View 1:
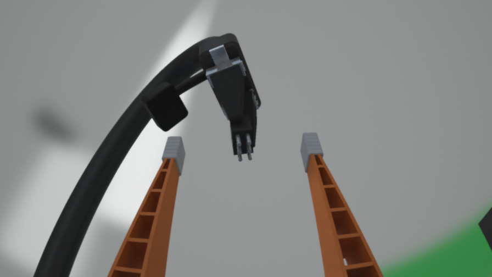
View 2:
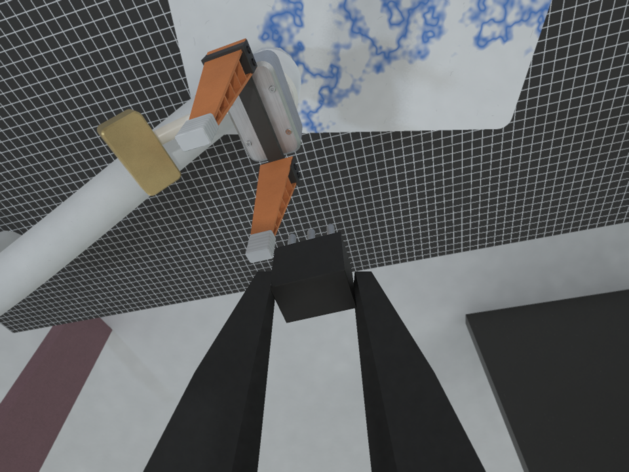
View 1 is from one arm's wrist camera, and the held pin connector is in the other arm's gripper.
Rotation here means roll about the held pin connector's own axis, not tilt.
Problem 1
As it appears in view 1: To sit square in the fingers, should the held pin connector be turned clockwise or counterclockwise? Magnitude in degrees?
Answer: 17° counterclockwise
